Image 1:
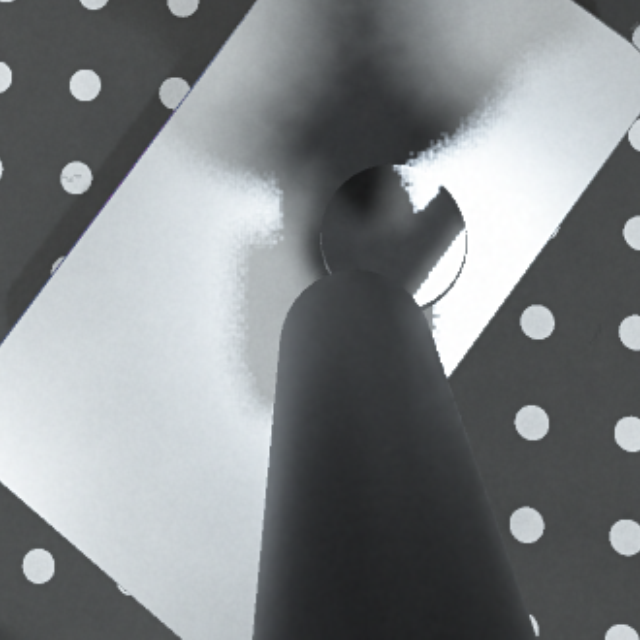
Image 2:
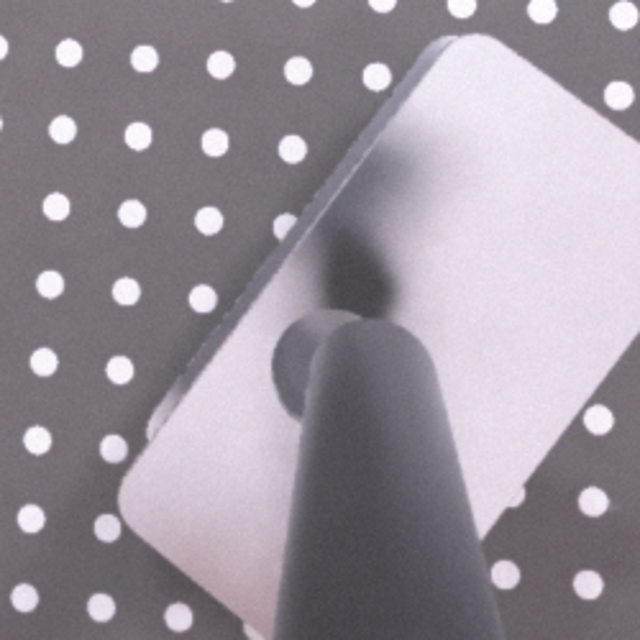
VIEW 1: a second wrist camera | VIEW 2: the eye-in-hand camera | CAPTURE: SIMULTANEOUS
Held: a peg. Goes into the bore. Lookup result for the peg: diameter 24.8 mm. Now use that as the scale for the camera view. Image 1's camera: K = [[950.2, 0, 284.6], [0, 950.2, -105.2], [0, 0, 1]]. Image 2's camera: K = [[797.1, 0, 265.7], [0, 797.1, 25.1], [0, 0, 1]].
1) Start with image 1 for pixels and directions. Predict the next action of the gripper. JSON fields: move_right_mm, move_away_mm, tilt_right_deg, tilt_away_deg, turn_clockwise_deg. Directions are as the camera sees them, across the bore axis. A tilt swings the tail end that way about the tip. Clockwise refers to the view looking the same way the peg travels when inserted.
{"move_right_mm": 8.0, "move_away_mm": -9.1, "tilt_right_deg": -2, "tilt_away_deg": 0, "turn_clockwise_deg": 0}
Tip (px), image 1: (356, 348)
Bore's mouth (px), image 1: (393, 239)
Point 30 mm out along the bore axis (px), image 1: (401, 288)
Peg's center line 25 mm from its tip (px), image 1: (364, 418)
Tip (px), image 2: (372, 383)
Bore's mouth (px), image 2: (332, 371)
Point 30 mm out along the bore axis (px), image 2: (334, 434)
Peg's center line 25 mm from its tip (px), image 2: (376, 448)
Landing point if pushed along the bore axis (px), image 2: (364, 329)
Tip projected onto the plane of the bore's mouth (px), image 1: (355, 290)
